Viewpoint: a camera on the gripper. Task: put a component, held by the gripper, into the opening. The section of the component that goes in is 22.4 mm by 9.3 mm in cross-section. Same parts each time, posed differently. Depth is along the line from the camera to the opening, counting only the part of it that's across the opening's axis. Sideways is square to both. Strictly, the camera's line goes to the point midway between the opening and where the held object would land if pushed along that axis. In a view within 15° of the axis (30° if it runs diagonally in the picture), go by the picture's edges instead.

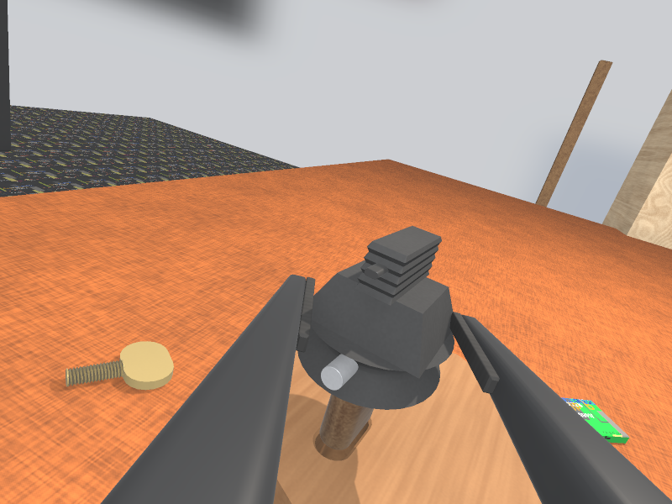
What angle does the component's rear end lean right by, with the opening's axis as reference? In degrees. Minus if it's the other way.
0
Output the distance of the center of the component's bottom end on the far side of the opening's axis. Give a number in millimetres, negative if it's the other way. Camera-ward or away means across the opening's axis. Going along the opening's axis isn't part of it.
-0.2
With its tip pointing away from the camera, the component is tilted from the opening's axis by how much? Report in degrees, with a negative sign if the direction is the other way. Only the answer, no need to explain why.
0
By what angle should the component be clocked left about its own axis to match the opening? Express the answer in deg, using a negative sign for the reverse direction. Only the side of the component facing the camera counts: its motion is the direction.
0
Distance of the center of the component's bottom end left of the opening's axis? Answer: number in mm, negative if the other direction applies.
0.0
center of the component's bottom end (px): (345, 424)
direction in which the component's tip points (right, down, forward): [-0.25, 0.91, 0.34]

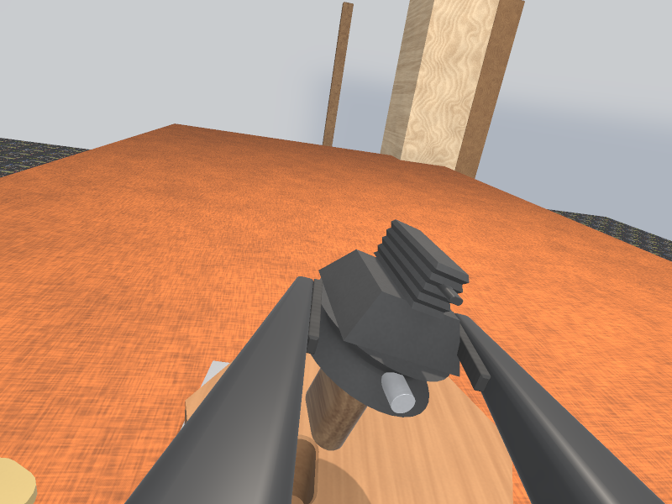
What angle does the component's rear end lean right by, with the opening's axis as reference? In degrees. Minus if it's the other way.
17
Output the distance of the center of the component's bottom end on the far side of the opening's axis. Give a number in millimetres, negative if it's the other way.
5.7
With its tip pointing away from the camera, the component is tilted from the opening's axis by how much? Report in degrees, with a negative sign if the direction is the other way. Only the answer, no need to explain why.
-3
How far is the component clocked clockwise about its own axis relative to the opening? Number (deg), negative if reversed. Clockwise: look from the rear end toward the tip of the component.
-12
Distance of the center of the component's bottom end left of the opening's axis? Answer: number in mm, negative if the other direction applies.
-4.2
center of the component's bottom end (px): (321, 419)
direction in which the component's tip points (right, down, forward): [-0.45, 0.84, 0.30]

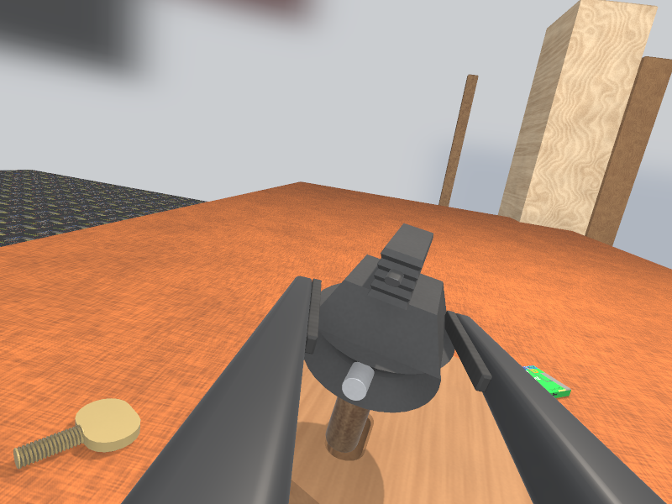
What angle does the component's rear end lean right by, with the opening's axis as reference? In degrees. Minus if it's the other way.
7
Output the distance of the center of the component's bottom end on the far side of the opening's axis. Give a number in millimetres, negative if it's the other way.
-2.1
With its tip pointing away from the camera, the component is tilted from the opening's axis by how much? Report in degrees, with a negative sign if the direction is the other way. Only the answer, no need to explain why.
5
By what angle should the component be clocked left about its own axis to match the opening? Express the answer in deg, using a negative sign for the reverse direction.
-1
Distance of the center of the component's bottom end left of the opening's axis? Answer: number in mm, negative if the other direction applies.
1.3
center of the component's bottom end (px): (347, 424)
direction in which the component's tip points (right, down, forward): [-0.25, 0.91, 0.34]

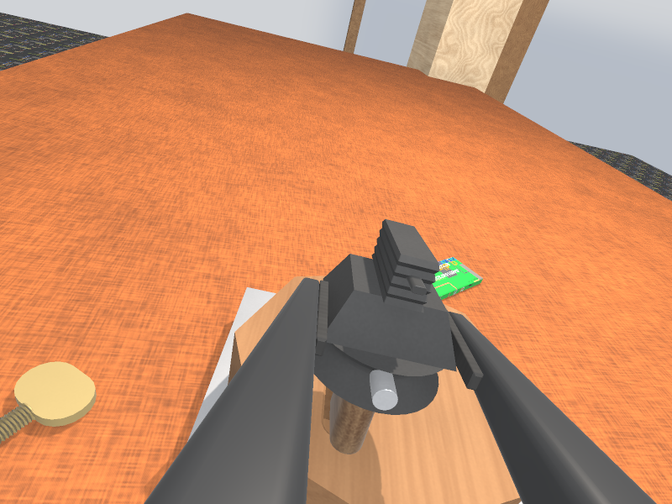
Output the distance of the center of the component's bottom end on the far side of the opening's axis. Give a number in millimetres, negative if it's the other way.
-9.1
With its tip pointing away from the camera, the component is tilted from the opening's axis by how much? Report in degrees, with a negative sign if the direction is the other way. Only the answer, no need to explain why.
-12
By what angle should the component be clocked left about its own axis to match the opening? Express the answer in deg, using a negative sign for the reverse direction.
0
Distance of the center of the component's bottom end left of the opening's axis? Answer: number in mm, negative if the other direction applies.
-3.4
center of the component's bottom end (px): (344, 424)
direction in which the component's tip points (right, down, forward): [-0.25, 0.91, 0.34]

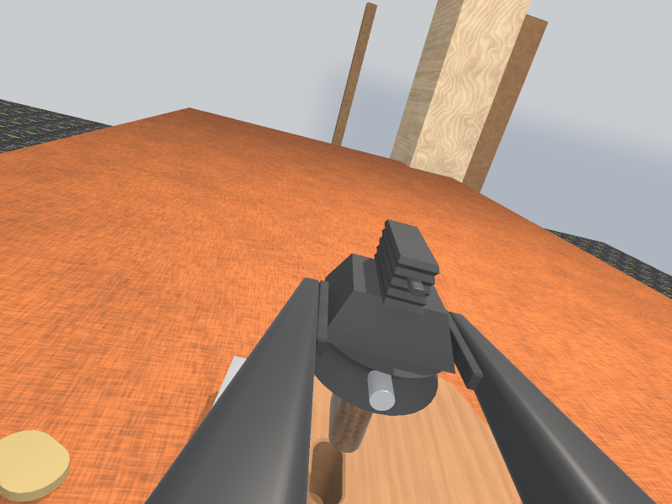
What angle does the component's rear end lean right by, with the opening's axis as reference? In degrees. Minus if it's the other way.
1
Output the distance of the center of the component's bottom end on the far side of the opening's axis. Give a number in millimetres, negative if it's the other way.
0.0
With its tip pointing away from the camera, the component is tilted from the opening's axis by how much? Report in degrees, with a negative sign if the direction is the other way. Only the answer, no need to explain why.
0
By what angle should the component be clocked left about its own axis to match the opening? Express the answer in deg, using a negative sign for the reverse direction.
0
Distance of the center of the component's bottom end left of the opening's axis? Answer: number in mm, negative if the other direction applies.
0.0
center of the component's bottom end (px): (343, 422)
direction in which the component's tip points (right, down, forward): [-0.26, 0.90, 0.36]

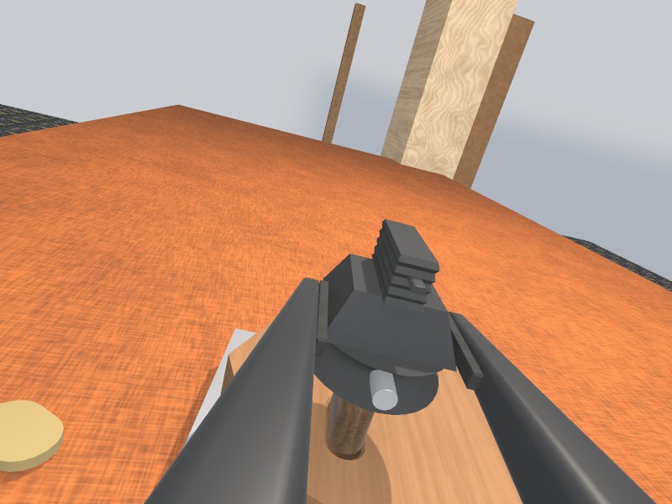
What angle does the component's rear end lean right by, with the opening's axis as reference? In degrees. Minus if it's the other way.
0
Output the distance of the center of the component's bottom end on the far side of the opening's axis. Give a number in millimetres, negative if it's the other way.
0.0
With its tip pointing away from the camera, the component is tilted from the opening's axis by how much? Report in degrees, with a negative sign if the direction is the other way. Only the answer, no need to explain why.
0
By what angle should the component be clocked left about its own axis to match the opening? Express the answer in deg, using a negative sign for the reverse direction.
0
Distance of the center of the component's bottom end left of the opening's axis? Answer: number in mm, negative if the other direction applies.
0.0
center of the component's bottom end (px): (344, 424)
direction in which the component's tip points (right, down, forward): [-0.25, 0.91, 0.34]

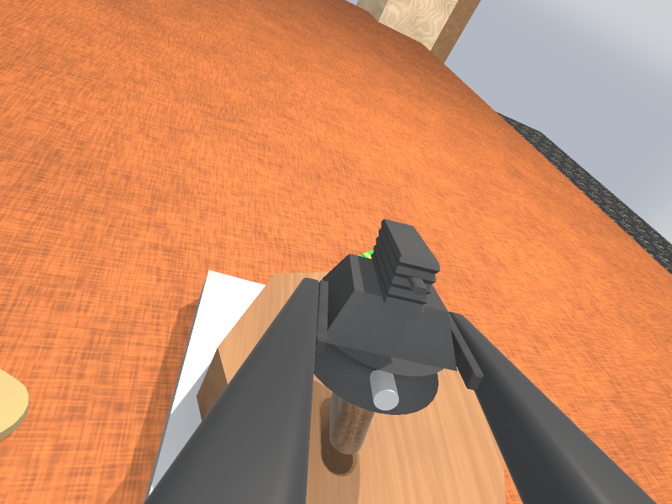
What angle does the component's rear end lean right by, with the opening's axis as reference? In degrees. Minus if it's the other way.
-18
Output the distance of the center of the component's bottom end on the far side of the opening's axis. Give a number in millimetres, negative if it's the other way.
-0.1
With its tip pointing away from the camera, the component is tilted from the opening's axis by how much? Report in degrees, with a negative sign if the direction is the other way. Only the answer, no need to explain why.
-9
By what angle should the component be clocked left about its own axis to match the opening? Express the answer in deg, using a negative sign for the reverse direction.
-9
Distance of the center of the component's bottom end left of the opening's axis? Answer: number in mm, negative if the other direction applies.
0.1
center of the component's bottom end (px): (344, 424)
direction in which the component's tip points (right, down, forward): [-0.25, 0.91, 0.34]

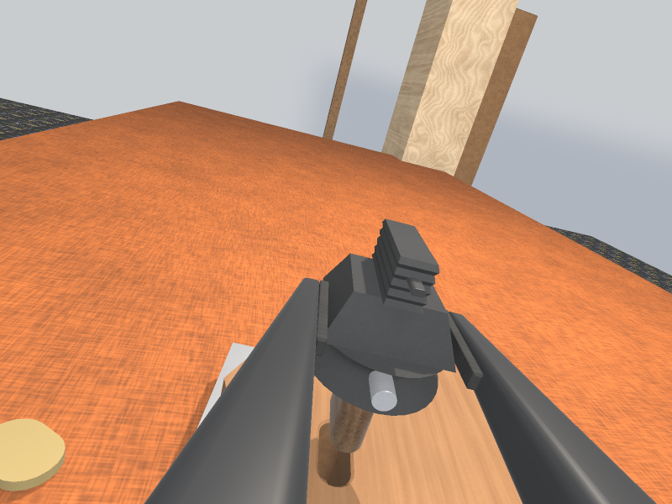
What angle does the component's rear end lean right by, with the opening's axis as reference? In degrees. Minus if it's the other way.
0
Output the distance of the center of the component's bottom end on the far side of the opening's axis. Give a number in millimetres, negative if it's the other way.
0.2
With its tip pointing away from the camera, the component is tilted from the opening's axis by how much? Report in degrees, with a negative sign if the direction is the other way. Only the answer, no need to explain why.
0
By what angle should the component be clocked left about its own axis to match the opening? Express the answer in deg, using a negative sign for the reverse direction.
0
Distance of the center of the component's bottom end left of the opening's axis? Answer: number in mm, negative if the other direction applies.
0.1
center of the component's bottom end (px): (344, 422)
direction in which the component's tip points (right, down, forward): [-0.25, 0.90, 0.36]
